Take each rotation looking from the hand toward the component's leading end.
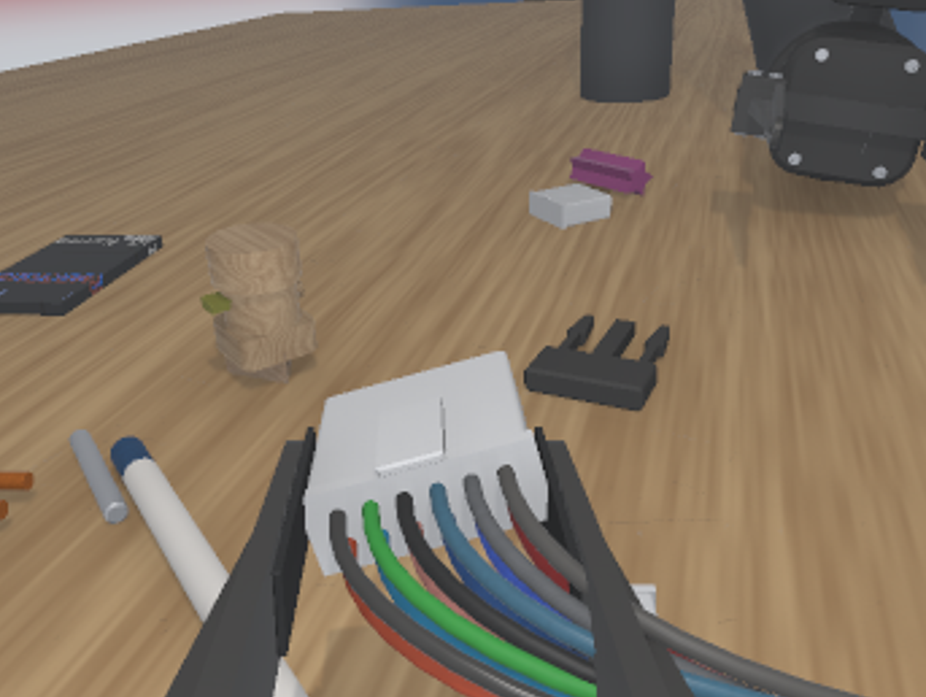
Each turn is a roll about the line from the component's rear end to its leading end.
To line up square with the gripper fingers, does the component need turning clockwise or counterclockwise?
Clockwise
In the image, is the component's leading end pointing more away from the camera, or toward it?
Away
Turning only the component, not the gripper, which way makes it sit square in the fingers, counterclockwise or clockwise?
Clockwise
